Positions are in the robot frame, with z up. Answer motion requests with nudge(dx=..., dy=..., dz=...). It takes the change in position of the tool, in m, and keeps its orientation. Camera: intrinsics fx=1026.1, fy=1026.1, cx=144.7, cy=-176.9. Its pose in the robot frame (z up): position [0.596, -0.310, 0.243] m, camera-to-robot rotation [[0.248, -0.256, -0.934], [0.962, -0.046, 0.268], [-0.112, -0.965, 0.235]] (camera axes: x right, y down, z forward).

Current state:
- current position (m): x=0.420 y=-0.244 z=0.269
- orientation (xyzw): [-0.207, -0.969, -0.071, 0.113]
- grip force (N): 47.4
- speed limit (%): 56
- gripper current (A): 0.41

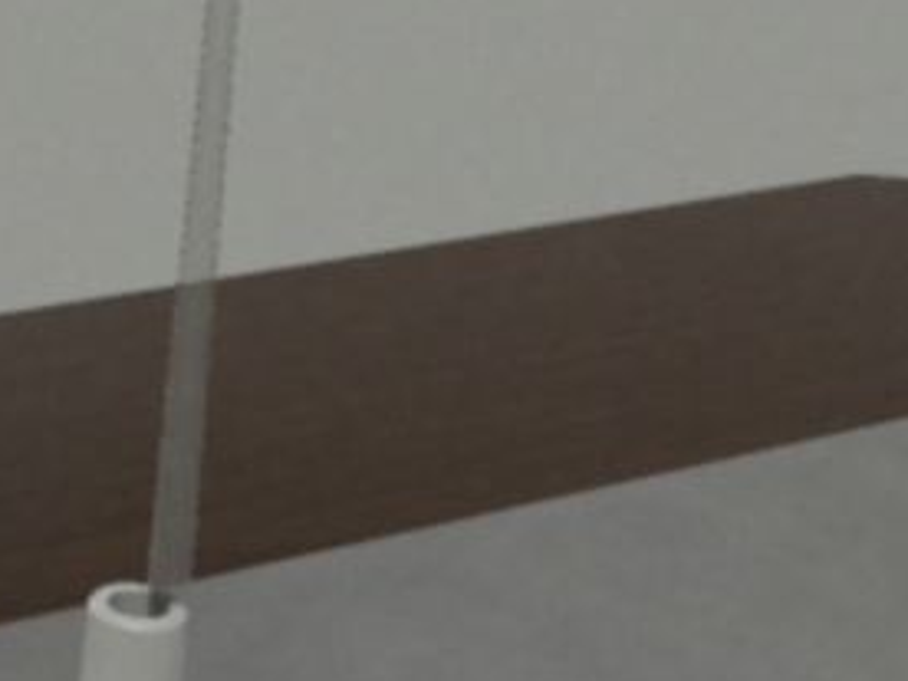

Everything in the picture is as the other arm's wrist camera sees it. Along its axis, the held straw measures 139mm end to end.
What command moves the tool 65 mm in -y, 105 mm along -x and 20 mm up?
nudge(dx=-0.105, dy=-0.065, dz=0.020)
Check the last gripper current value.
0.41 A
